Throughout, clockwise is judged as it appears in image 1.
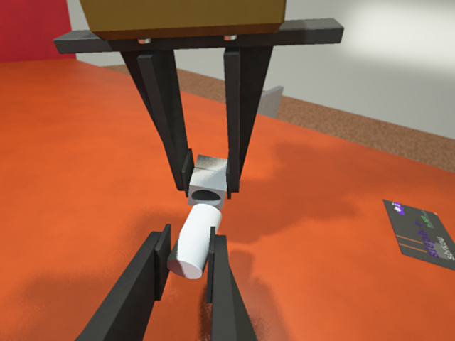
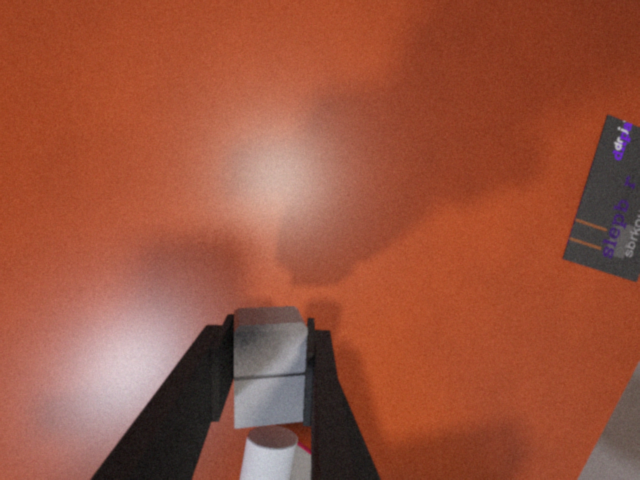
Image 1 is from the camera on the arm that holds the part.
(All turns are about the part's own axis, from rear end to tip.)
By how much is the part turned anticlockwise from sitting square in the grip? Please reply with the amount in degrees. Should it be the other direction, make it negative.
-6
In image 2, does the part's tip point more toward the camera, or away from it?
toward
